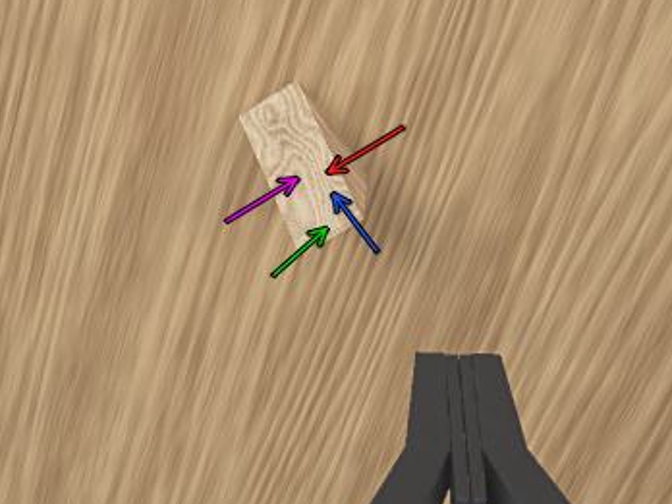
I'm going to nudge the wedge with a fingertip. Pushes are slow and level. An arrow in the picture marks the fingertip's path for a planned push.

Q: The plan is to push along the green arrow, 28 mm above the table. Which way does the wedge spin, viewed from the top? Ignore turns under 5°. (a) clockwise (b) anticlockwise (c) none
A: b
